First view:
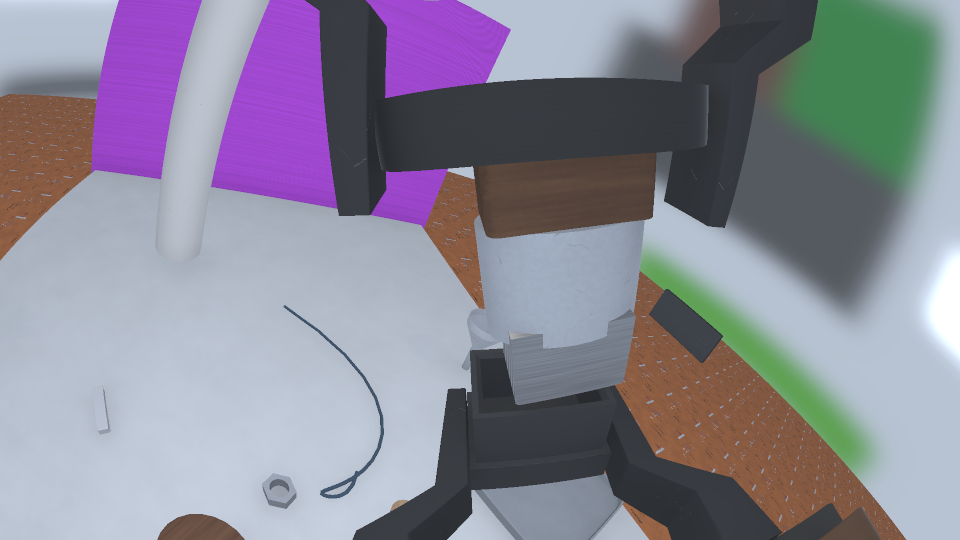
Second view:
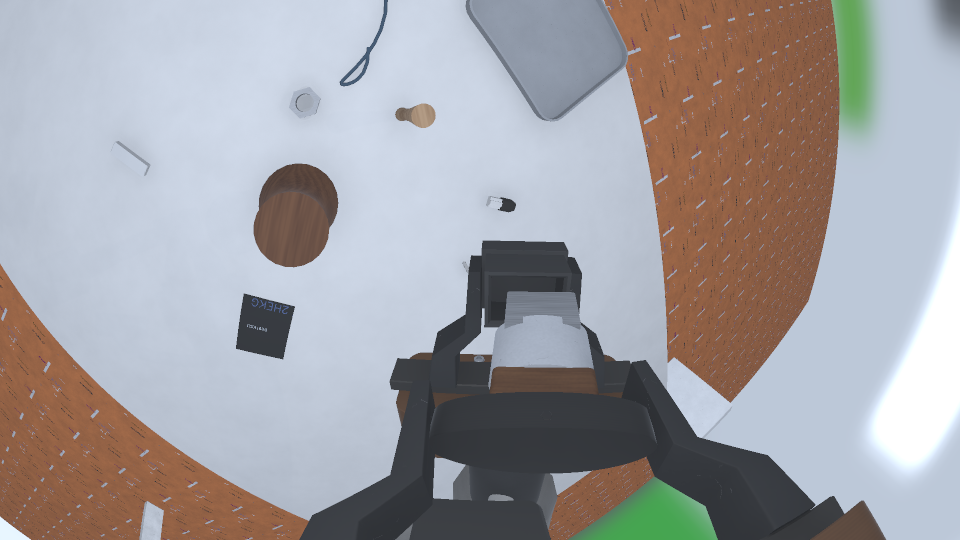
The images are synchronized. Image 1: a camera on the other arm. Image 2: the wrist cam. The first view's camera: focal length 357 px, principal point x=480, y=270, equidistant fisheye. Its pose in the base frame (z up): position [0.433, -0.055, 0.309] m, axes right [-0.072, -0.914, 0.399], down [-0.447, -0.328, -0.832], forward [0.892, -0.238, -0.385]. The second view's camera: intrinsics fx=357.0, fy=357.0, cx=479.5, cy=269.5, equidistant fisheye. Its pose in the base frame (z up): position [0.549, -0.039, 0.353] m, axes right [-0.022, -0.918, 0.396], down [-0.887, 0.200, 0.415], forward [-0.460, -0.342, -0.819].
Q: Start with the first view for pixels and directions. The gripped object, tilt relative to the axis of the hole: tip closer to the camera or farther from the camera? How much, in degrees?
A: farther, 5.1°
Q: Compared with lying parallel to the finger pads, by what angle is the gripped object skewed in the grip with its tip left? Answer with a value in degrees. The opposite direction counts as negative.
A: -9.2
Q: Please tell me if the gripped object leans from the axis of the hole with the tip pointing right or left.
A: right
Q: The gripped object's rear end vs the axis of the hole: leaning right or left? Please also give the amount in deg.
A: left, 3.1°
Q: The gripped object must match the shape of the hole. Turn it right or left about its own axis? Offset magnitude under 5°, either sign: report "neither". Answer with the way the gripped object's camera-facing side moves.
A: neither
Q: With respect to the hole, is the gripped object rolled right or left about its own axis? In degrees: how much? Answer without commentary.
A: right, 2.7°
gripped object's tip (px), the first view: x=561, y=370
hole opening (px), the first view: x=538, y=376
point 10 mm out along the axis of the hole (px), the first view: x=540, y=337
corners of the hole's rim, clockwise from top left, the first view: x=479, y=355, x=580, y=347, x=603, y=396, x=484, y=409
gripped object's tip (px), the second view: x=540, y=309
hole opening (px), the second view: x=526, y=301
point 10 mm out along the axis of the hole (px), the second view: x=529, y=318
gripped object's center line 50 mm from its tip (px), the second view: x=543, y=440
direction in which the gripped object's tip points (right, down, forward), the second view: [0.12, -0.49, 0.87]
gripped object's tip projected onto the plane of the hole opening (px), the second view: x=539, y=305
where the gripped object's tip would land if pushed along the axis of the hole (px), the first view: x=559, y=379
